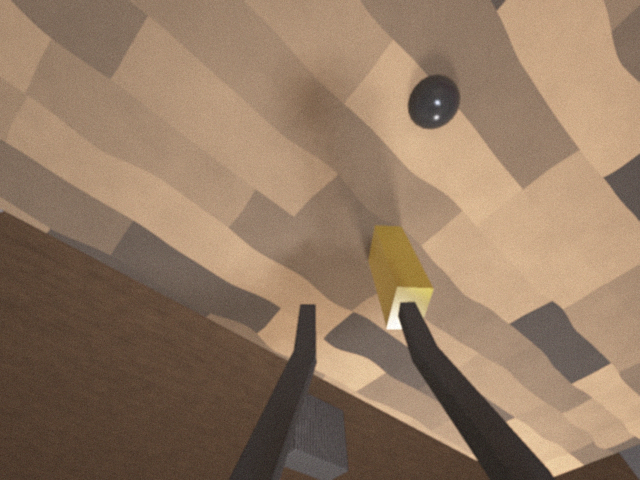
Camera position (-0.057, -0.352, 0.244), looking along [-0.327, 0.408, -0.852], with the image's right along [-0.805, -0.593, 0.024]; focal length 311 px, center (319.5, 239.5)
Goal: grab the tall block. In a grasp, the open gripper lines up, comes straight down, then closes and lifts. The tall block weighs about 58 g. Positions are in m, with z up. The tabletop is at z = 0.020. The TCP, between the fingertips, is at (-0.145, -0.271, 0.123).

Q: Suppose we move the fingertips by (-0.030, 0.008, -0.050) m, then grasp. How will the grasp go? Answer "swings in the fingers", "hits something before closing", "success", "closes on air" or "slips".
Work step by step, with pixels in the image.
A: Open fingertips: (342, 286) and (404, 285)
Their height above the table: 0.054 m
Way in: a finger hits the tall block at (428, 303).
Answer: hits something before closing
